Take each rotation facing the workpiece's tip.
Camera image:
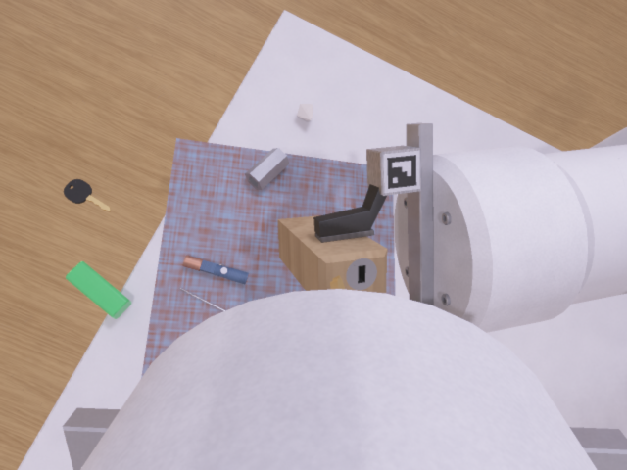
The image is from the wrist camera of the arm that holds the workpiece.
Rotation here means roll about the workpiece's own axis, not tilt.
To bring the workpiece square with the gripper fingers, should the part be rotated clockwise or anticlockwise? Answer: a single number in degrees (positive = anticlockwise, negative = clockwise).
+28.5
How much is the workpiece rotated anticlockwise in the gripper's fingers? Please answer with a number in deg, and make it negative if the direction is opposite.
-28.5
